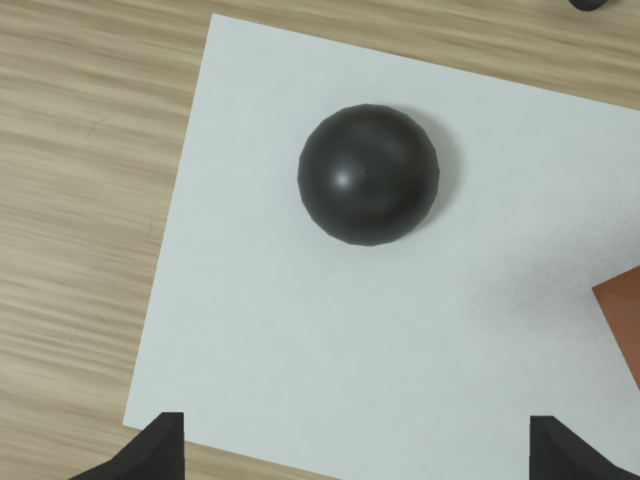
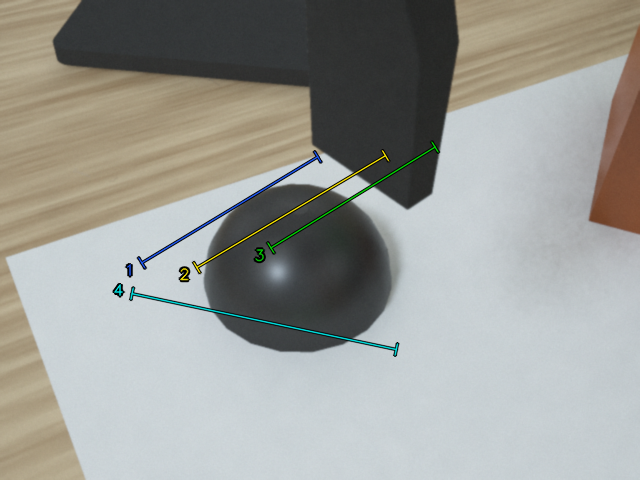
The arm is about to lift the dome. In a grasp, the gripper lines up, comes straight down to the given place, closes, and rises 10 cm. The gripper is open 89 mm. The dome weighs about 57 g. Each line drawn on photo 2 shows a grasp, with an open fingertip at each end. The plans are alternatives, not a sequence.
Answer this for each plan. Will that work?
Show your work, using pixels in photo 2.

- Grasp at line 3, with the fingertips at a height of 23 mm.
Open fingertips: [270, 247] and [435, 147]
Way in: a finger hits the dome at [273, 231].
Answer: No

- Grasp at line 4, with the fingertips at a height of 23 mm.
Open fingertips: [132, 293] and [396, 349]
Way in: clear.
Between the pads: nothing. They close 4 mm to the side of it.
Answer: No
